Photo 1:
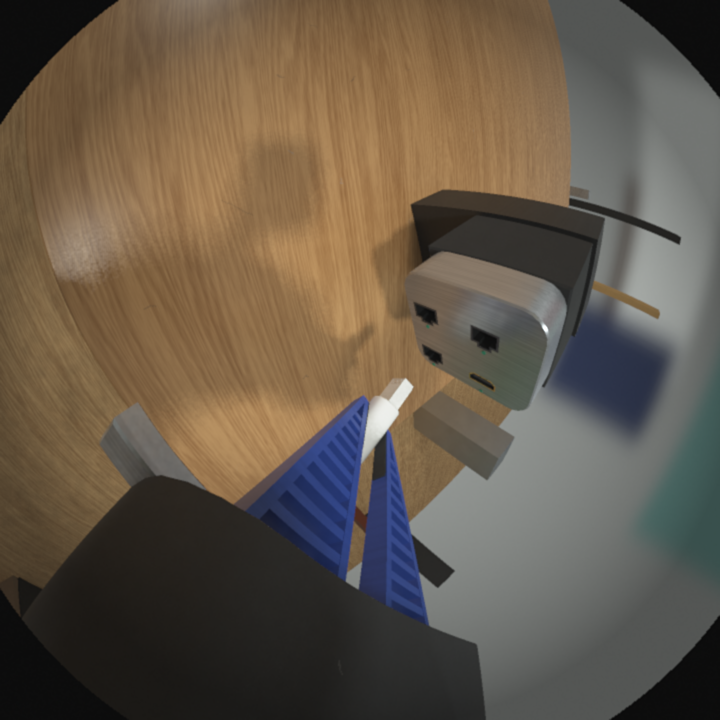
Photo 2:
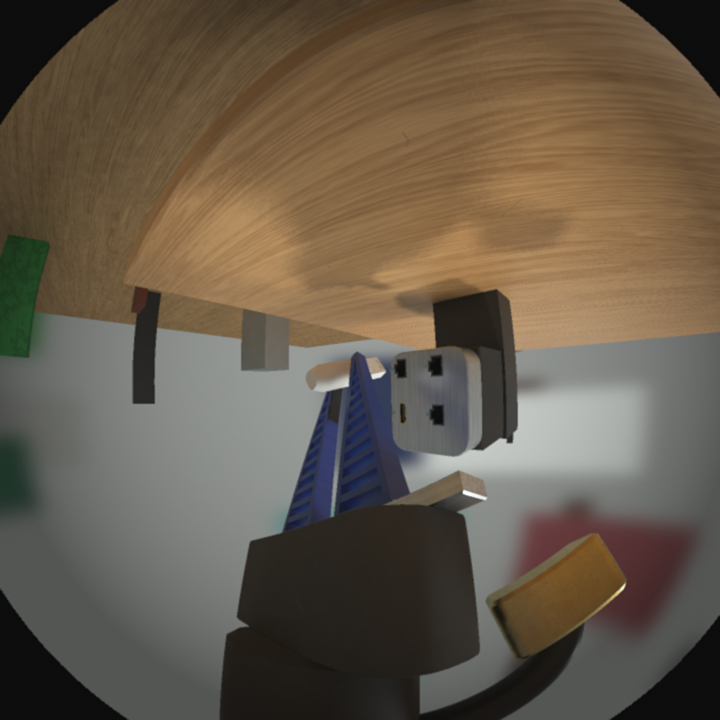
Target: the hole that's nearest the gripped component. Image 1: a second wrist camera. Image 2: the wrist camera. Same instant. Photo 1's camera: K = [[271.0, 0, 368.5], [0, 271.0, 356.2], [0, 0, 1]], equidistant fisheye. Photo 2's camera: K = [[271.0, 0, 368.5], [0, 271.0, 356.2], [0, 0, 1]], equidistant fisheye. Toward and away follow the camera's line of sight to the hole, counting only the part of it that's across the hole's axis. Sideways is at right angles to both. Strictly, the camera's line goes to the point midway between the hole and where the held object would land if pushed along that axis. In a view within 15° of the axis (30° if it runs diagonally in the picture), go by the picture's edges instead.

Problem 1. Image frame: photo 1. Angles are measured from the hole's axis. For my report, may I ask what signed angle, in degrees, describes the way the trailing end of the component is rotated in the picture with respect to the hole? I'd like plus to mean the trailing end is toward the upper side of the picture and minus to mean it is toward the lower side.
-9°
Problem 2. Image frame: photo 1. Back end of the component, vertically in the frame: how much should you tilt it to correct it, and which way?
9°, up
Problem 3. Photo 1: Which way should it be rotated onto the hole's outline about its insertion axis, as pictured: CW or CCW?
CW
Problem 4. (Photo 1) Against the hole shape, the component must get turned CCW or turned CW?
CW
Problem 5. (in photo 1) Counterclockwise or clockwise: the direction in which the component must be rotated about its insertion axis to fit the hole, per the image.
clockwise
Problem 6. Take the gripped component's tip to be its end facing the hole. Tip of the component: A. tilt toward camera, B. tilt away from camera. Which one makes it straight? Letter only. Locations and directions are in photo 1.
A
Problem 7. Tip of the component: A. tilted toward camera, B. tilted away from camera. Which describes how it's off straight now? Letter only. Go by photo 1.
B
